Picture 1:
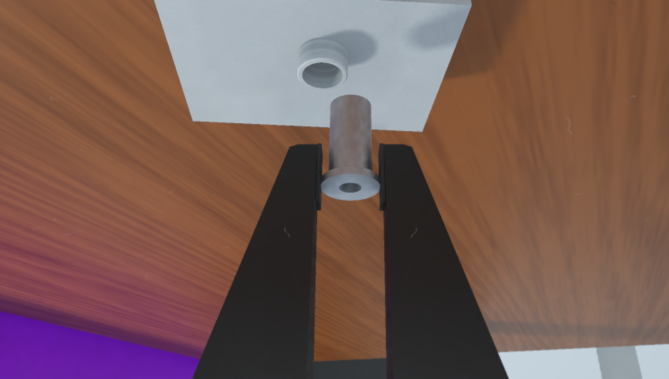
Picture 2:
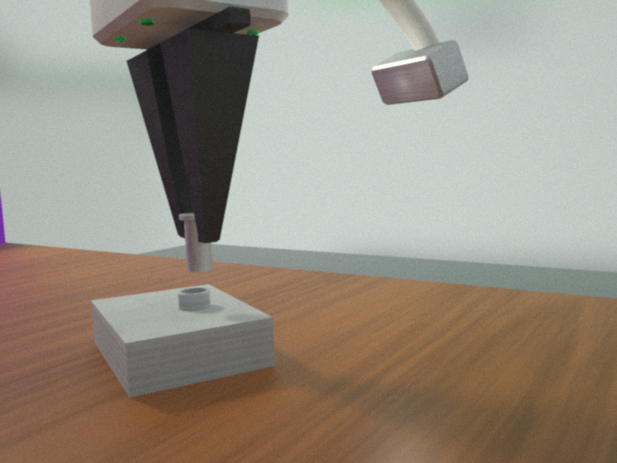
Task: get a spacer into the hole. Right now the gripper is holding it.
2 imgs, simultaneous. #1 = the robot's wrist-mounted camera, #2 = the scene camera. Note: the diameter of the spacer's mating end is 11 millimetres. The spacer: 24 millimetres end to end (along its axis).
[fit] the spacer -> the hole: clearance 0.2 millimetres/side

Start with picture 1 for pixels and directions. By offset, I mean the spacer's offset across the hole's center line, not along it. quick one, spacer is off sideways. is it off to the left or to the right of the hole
to the right

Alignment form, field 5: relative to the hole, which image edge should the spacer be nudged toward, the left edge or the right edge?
Left edge
